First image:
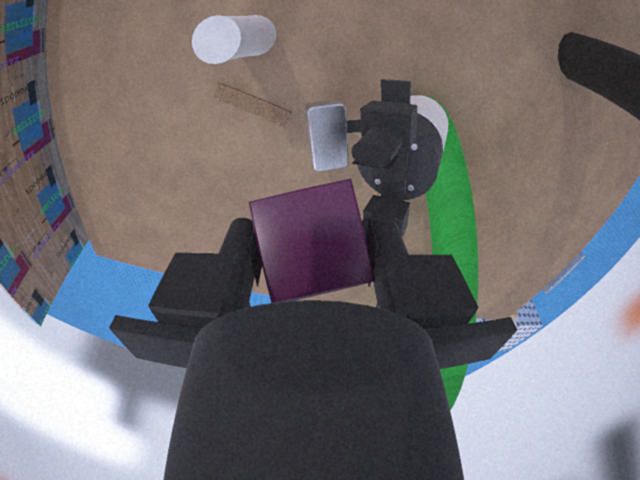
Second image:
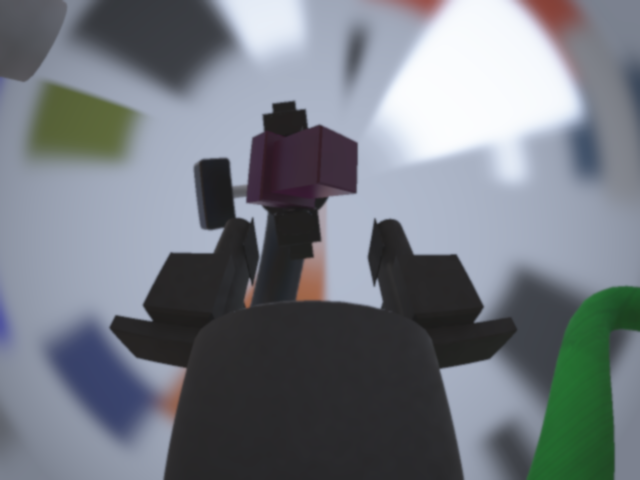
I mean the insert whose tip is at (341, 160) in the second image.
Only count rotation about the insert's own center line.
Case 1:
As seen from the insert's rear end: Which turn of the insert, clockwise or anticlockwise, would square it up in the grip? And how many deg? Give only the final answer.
13.4 deg clockwise

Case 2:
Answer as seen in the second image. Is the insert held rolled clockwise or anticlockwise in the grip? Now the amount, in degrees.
13.4 deg clockwise

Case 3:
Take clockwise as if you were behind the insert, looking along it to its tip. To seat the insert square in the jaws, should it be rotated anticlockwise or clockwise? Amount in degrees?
13.4 deg clockwise

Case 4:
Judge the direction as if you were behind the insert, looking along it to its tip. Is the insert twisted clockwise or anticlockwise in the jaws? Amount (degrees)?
13.4 deg anticlockwise

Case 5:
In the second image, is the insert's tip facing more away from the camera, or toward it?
Toward
